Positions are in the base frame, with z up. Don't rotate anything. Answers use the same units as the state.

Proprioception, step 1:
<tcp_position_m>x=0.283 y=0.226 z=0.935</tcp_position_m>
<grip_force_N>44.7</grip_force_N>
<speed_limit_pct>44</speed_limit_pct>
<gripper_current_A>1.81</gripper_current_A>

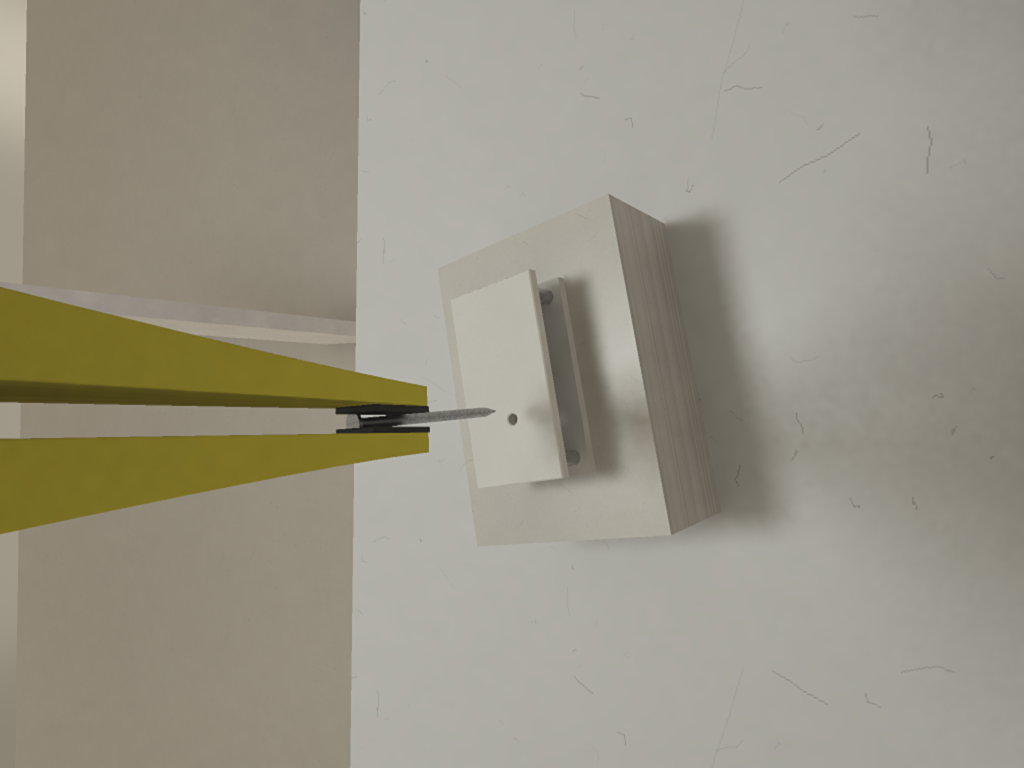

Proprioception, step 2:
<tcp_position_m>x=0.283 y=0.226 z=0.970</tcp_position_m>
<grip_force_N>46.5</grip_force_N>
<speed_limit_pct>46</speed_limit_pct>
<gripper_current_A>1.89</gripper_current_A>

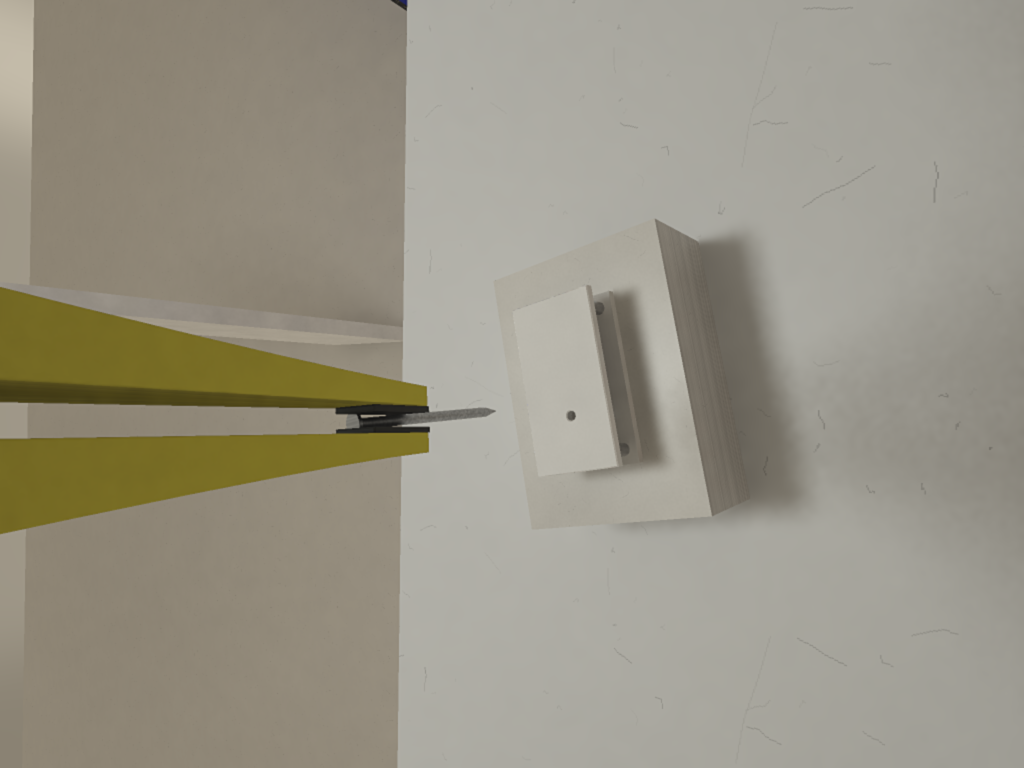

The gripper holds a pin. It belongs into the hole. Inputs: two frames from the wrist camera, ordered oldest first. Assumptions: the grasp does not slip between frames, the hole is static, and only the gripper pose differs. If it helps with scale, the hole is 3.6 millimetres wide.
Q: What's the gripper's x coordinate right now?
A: 0.283 m

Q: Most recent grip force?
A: 46.5 N

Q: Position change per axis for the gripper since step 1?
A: x=0.000 y=0.000 z=0.035
